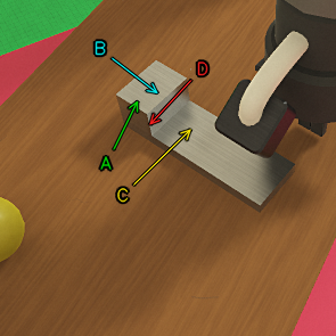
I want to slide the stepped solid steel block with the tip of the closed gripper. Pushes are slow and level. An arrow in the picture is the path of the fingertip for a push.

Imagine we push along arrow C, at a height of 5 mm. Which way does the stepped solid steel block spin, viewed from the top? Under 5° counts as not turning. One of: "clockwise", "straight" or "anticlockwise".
straight
